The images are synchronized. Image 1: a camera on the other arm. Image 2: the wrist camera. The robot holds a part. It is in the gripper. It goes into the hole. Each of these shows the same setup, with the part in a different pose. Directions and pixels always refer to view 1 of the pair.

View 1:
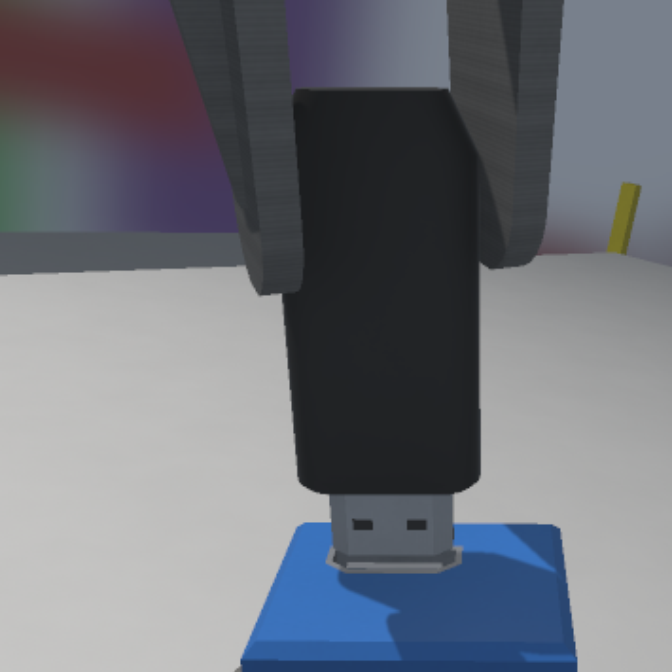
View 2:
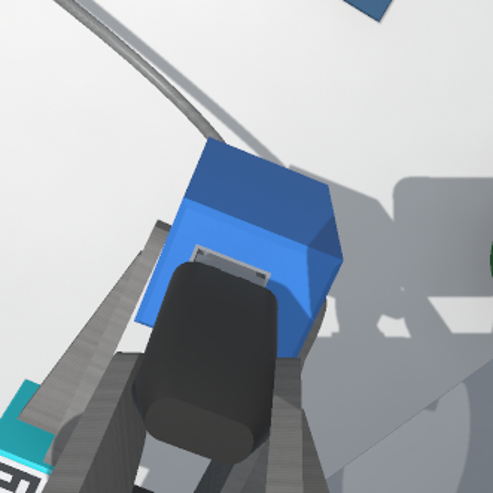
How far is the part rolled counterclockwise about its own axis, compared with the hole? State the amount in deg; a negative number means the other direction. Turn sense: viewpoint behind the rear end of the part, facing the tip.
0

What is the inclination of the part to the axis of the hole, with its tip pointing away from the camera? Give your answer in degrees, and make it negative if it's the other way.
0

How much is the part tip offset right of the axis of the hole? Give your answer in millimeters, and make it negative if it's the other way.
0.0

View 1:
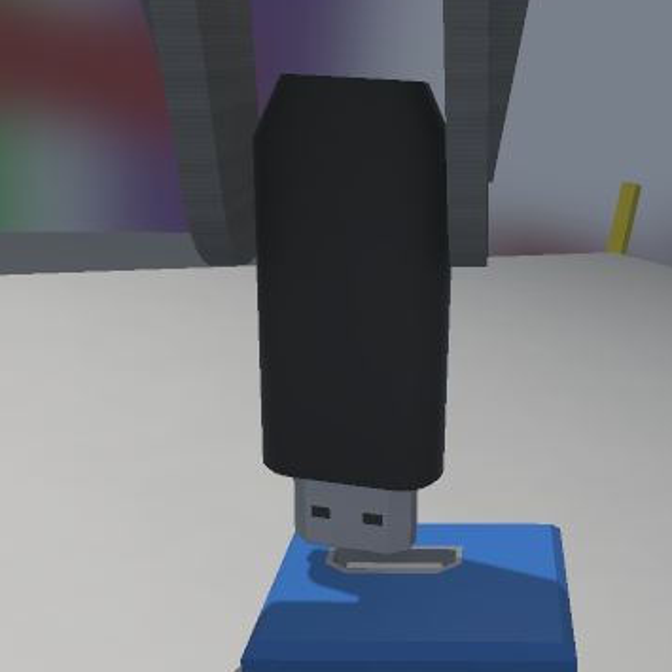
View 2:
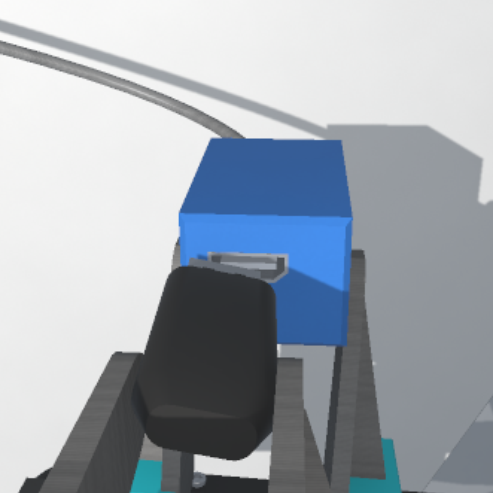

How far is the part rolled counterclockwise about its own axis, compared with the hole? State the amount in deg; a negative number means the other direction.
-12

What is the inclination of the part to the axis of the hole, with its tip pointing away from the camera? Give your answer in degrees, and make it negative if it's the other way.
-2

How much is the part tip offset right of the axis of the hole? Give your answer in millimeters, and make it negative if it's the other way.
-4.6

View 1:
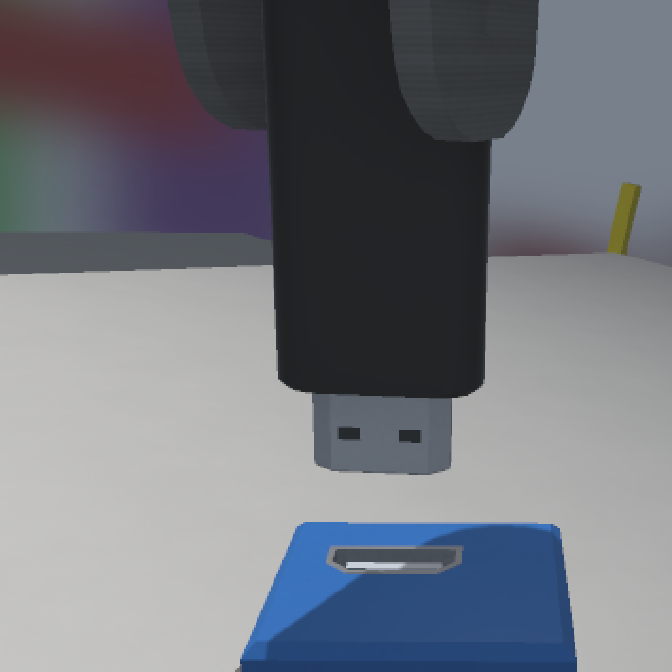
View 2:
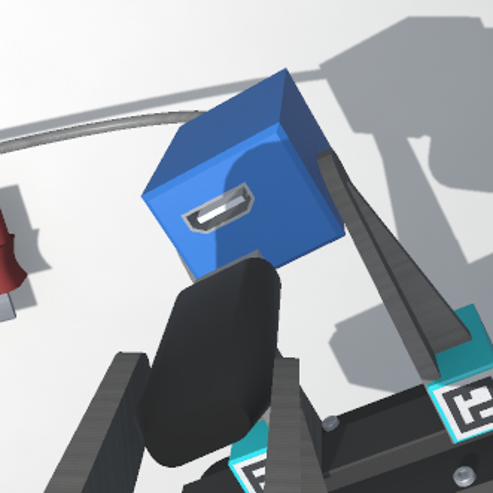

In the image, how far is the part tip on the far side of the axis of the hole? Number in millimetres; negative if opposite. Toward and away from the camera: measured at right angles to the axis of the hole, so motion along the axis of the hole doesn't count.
-7.5

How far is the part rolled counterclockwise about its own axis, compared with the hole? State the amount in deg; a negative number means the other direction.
-1

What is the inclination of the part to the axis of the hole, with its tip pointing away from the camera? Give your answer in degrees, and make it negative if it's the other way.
-3

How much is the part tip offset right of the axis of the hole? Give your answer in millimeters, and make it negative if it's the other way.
-0.8

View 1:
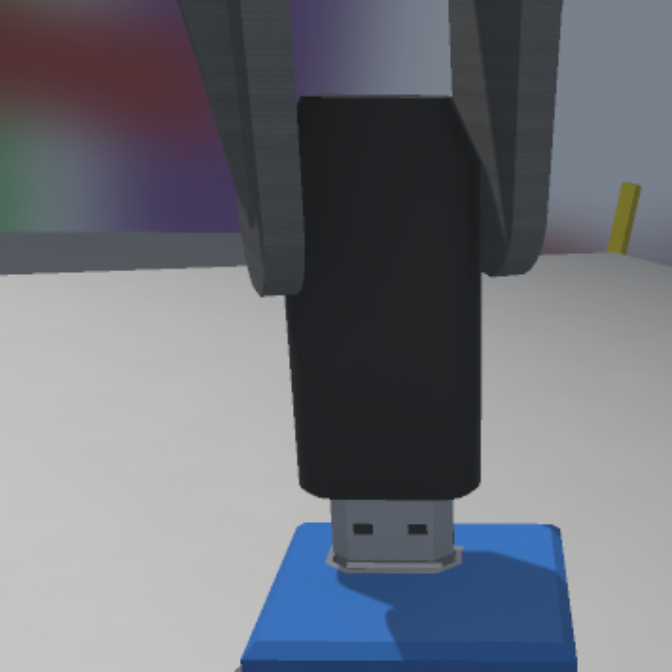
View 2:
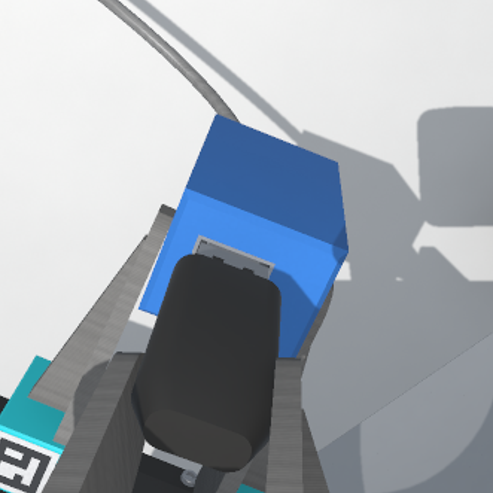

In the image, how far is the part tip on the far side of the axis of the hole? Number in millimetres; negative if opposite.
+0.2

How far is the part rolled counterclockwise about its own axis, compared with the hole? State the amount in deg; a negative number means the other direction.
0

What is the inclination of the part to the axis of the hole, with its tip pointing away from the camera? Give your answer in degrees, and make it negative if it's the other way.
0

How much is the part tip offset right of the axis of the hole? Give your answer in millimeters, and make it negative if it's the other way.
0.0

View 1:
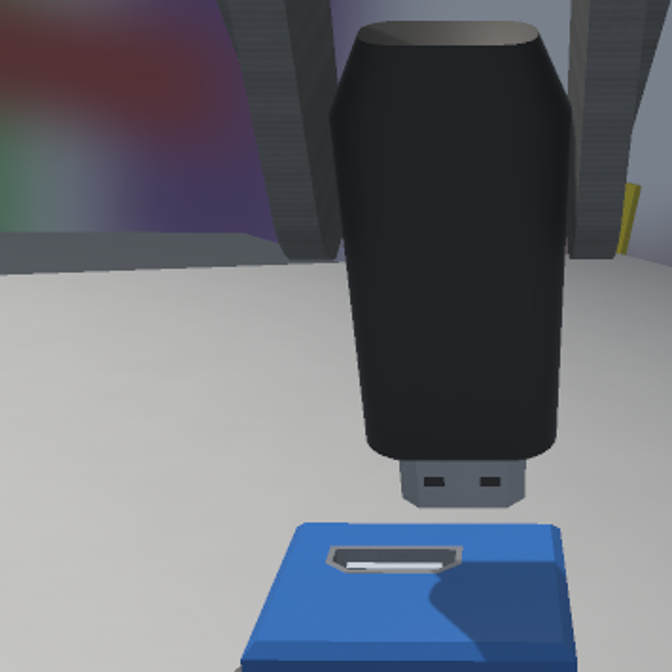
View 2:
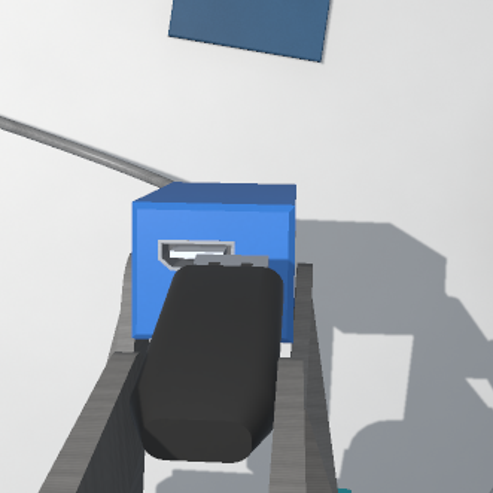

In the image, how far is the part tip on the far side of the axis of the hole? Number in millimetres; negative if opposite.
-0.7

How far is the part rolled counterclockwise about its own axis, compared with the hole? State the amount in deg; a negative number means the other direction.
0

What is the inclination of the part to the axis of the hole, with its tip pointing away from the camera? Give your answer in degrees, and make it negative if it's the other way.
+16

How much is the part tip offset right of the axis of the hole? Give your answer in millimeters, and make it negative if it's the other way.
+8.3

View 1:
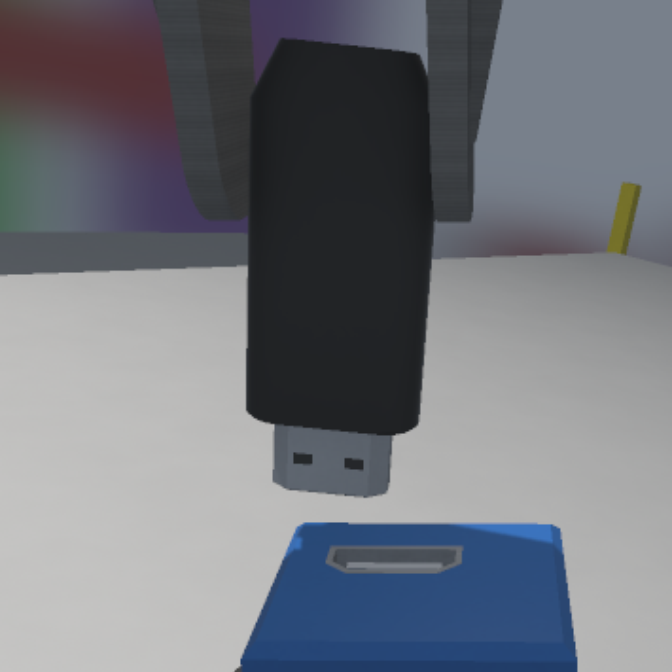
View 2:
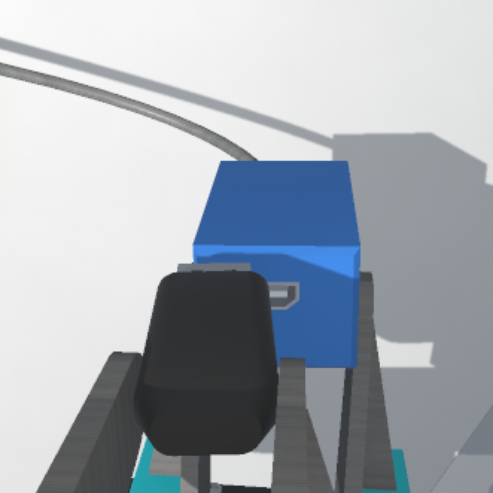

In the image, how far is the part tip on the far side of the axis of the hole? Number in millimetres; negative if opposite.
+9.3

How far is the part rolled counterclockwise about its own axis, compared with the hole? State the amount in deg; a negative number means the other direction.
-1

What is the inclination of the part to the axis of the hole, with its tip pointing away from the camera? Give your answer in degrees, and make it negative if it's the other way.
-2

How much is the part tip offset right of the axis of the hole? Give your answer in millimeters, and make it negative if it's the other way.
-7.1
